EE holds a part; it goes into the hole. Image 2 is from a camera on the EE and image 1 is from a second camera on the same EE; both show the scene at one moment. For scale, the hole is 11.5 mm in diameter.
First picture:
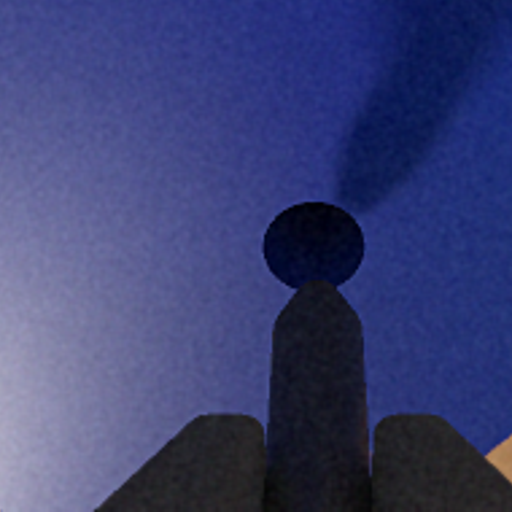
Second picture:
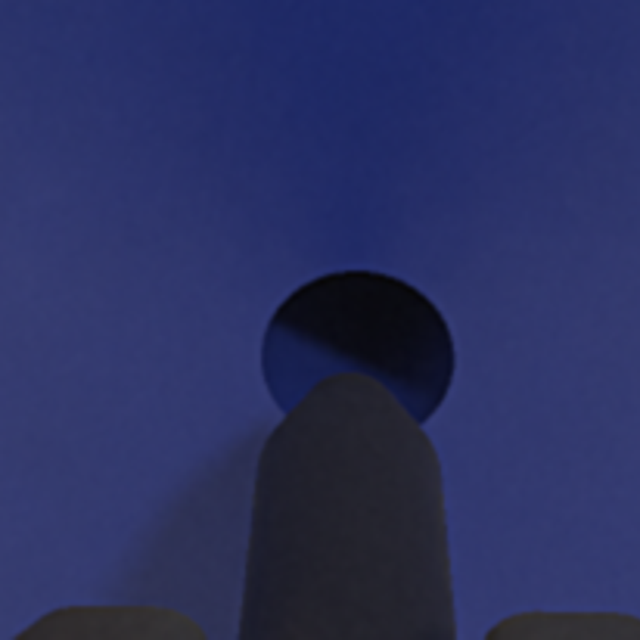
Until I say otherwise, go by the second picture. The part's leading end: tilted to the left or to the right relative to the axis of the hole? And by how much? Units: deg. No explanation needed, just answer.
0.0°
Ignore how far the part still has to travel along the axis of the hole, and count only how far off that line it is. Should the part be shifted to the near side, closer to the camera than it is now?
No
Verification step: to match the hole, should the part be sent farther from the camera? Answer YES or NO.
YES
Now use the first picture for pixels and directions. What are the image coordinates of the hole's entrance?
[313, 247]
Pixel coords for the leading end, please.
[317, 301]
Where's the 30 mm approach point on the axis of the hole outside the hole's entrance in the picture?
[312, 436]
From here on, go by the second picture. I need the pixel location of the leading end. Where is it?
[349, 415]
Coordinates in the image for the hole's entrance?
[357, 359]
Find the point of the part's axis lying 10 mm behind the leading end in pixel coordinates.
[348, 538]
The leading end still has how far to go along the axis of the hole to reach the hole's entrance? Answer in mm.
8 mm
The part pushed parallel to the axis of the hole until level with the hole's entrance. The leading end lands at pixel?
[350, 337]
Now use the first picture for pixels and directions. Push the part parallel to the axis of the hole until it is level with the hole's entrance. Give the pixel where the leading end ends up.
[317, 258]
